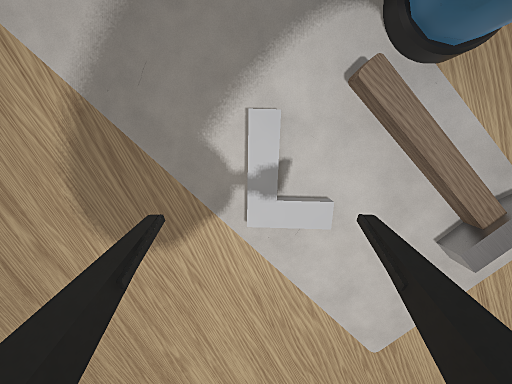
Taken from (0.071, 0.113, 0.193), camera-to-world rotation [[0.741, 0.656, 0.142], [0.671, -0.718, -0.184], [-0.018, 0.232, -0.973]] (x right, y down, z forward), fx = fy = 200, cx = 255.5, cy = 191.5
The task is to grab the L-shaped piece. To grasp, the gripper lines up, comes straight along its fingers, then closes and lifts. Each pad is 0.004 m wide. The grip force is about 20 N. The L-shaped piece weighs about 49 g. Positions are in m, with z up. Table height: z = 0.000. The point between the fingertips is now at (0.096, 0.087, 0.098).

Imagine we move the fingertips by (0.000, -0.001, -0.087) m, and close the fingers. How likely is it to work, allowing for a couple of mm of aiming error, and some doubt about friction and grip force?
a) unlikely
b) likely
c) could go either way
c
